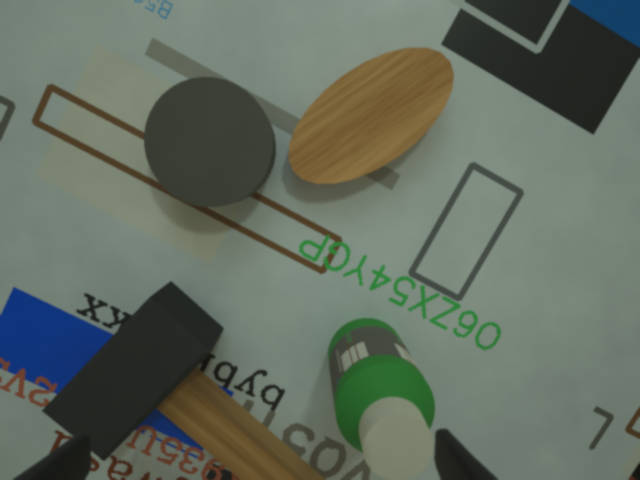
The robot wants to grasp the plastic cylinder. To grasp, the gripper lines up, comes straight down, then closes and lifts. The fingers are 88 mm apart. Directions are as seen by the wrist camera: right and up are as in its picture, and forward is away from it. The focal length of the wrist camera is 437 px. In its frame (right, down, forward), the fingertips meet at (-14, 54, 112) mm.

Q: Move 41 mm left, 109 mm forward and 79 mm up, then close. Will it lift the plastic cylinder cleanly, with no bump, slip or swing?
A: No.

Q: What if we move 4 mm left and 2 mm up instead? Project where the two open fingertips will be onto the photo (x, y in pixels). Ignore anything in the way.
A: (74, 441) and (418, 436)

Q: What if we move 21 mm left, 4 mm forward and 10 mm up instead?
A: (17, 407) and (351, 403)

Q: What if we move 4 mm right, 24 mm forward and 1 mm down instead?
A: (145, 416) and (429, 412)
